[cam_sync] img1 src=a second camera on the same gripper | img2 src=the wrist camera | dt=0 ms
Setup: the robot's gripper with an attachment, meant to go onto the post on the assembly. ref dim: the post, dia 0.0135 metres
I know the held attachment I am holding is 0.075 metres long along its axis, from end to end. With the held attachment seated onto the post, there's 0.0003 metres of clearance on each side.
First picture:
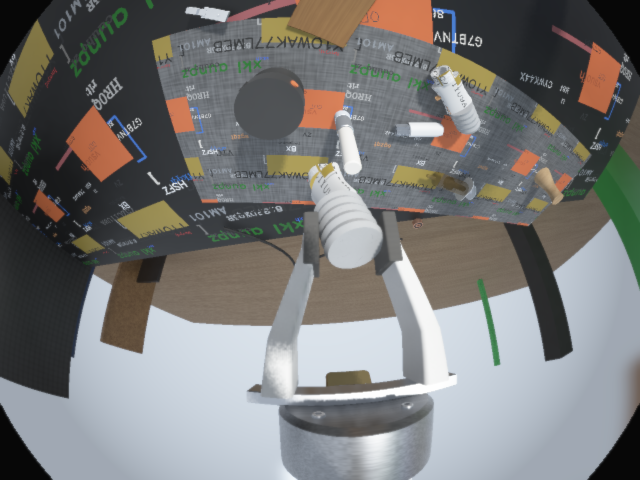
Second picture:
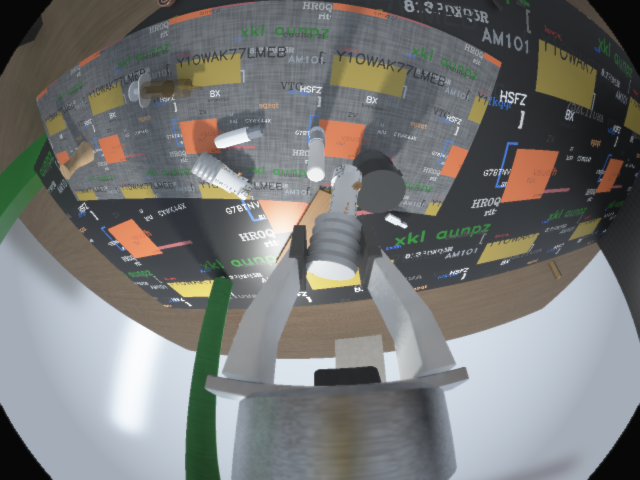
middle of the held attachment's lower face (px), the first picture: x=321, y=176
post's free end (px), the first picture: x=352, y=168
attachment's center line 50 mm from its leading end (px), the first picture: x=341, y=217
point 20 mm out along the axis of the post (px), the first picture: x=356, y=187
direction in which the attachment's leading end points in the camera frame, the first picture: [-0.21, -0.68, 0.70]
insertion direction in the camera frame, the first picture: [-0.02, -0.84, 0.54]
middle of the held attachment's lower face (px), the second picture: x=347, y=174
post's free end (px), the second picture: x=316, y=174
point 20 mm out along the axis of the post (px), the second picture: x=315, y=190
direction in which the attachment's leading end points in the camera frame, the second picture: [0.20, -0.87, 0.46]
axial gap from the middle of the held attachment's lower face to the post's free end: 4.8 mm
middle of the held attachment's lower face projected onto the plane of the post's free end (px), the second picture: x=347, y=171
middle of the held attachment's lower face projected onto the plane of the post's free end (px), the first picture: x=321, y=171
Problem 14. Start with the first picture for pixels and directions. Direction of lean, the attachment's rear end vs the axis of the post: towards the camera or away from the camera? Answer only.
towards
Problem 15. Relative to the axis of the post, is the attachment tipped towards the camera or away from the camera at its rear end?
towards
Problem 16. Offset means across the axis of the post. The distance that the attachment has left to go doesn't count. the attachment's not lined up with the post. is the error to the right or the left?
to the left
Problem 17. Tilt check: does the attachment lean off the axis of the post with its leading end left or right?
left
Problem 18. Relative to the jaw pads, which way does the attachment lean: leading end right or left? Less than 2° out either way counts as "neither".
left
